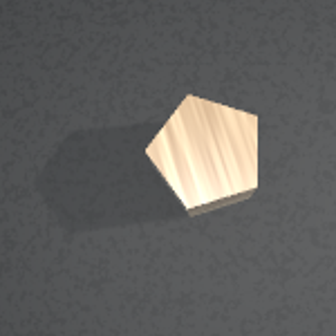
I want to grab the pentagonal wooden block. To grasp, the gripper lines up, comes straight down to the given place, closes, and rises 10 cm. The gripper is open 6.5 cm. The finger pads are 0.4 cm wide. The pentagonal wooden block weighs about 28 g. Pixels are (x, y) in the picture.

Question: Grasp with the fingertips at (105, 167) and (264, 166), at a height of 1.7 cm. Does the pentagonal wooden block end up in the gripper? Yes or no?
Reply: Yes
